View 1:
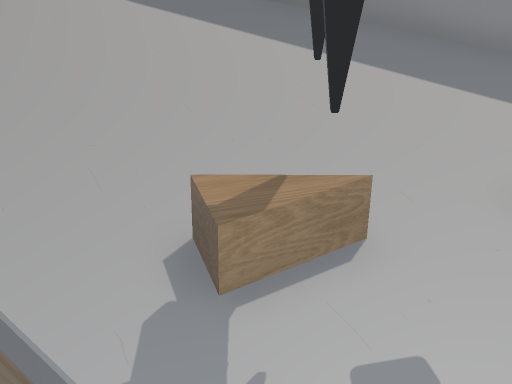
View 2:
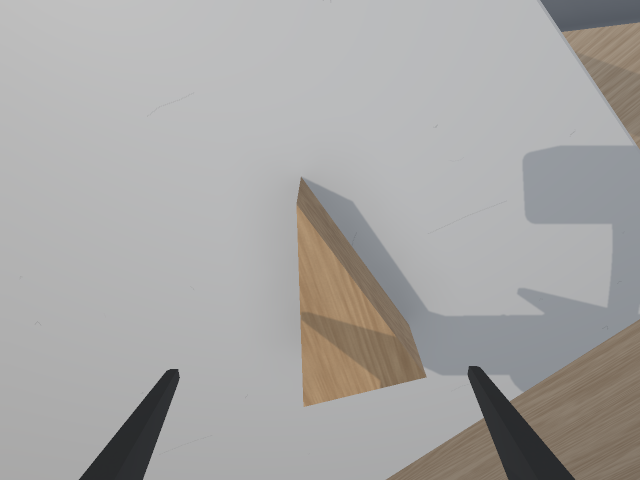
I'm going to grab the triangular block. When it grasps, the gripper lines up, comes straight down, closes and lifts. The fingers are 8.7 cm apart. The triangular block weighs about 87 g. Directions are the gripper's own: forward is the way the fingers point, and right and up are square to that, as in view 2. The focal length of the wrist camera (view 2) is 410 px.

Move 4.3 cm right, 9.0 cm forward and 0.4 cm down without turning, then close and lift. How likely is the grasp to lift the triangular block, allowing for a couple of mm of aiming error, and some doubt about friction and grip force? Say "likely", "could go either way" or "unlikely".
unlikely

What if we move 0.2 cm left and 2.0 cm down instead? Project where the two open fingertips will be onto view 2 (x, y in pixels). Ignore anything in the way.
(180, 422) and (452, 419)

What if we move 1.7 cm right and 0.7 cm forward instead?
(237, 358) and (513, 355)
